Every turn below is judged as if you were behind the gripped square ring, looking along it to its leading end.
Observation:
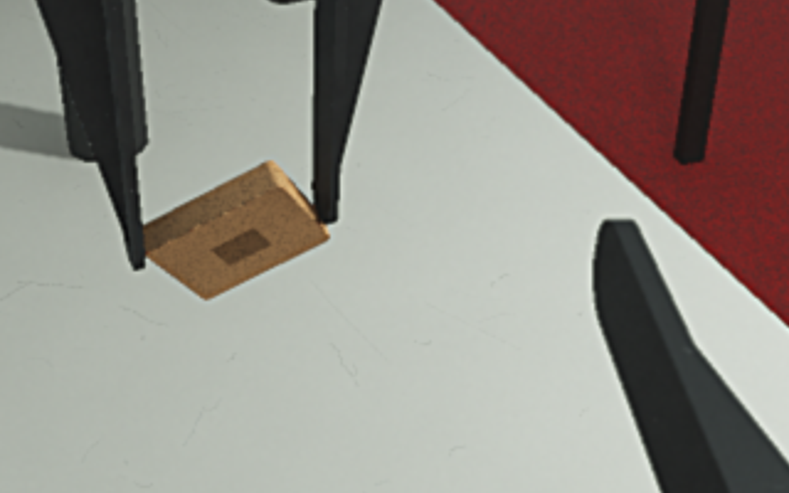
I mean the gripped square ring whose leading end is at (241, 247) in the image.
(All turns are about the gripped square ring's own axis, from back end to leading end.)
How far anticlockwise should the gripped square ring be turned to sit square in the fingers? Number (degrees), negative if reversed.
+29.0
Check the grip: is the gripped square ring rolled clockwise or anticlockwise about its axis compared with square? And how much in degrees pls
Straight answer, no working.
Clockwise, 29.0°
